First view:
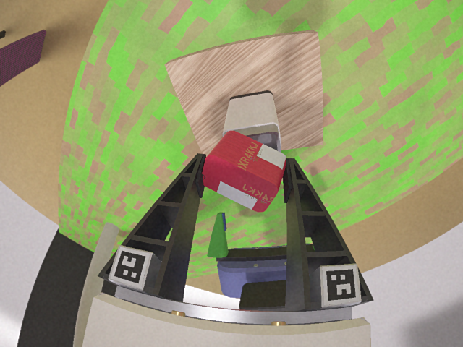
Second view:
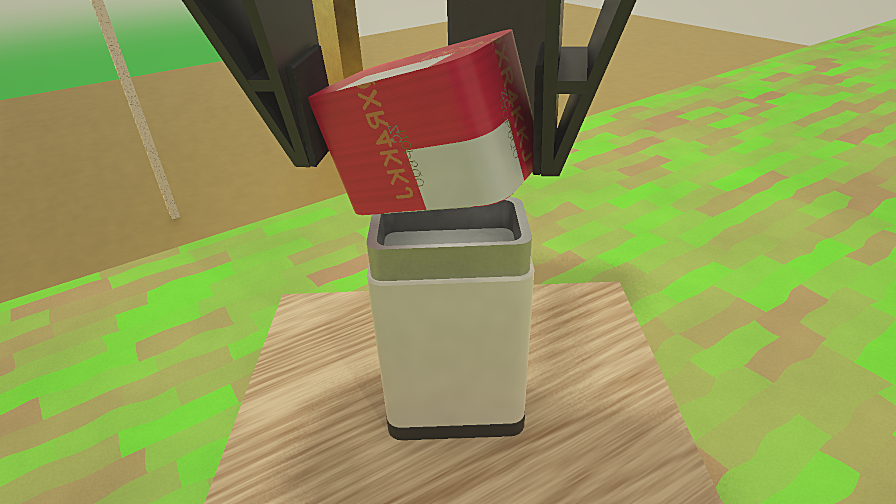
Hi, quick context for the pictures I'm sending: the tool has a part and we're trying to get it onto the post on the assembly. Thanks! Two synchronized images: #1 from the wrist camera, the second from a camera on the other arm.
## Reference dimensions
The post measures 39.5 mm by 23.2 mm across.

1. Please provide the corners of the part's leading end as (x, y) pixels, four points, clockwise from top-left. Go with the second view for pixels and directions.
(346, 217), (405, 171), (550, 153), (504, 205)
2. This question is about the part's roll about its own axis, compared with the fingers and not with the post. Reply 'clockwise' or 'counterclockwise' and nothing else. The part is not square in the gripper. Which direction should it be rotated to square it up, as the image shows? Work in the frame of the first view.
counterclockwise
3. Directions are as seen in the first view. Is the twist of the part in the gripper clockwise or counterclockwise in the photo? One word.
clockwise
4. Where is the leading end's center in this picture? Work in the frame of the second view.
(446, 185)
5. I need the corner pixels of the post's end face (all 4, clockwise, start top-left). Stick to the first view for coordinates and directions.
(221, 139), (278, 130), (281, 156), (229, 163)
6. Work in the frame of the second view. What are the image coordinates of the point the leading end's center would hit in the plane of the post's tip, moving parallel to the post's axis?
(447, 221)
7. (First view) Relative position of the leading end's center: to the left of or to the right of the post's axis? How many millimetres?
left, 0.2 mm
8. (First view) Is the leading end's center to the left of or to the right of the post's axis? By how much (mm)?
left, 0.2 mm
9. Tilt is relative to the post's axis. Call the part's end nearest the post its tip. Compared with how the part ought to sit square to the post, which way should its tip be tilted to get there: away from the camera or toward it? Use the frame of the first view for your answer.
Toward it
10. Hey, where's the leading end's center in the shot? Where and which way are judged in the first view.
(252, 157)
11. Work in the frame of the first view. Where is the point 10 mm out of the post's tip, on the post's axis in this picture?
(252, 157)
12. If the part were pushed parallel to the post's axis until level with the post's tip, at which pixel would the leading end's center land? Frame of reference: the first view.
(252, 148)
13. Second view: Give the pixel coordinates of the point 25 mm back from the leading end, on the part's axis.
(412, 83)
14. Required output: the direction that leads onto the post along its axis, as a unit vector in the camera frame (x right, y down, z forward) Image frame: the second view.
[0.03, 0.83, 0.56]
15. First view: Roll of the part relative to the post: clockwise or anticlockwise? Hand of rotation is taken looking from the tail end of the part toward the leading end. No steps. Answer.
clockwise
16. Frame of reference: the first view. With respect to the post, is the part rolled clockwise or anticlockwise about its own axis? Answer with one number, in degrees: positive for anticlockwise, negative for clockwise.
-29
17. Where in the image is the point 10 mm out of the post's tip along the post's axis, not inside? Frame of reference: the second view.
(447, 185)
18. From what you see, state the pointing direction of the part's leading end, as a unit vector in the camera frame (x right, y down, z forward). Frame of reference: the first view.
[0.36, -0.60, 0.72]
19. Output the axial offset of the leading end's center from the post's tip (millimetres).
9.9 mm
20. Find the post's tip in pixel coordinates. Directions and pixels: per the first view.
(252, 148)
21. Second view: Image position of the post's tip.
(448, 221)
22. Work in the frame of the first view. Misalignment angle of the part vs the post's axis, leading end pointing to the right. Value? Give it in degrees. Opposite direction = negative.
17
